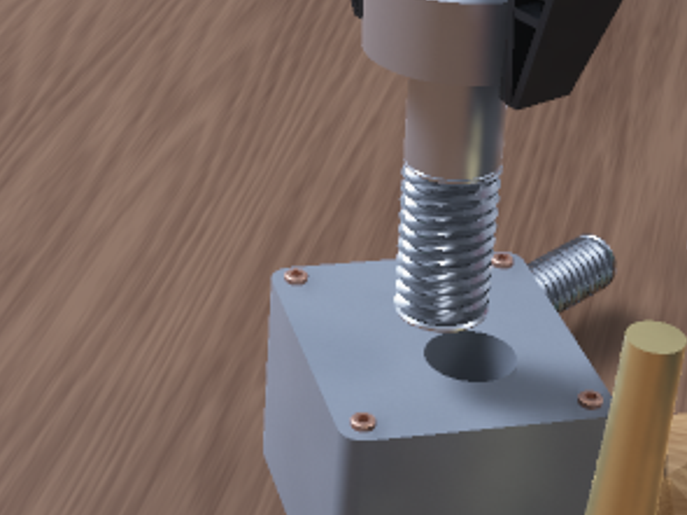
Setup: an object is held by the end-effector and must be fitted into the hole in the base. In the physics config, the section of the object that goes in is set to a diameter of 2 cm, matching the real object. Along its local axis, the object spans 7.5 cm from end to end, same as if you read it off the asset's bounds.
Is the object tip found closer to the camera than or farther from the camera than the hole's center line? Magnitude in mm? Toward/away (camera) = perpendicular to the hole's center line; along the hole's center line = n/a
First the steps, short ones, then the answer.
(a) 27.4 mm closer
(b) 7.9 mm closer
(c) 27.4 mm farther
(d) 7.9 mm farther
Bottom at (441, 310), hole at (470, 355)
Gap along the axis ≈ 15.1 mm
Pushed straight in, it lands at (434, 371)
Its miss has a component of 20.1 px closer to the camera
Scale that way ≈ 2.54 px/mm
Offset = 20.1 / 2.54 = 7.9 mm
So: b

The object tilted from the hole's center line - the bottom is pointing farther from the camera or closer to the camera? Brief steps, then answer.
Bottom at (441, 310)
50 mm back along its center line: (458, 83)
If it were straight, that would be at (466, 87)
The difference has a component of 3.3 px farther from the camera
At about 2.23 px/mm, that's 3.3 / 2.23 = 1.5 mm
Its top leans asin(1.5 / 50) = 2° that way, so its bottom points closer to the camera
So: closer

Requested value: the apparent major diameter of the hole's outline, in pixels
94

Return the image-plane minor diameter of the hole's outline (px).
50

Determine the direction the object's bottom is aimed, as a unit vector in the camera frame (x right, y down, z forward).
[-0.03, 0.81, 0.58]

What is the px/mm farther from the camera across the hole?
2.5

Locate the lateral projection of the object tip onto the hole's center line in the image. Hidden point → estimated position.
(478, 295)

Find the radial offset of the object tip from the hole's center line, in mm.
10.8

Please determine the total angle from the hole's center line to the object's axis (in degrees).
3
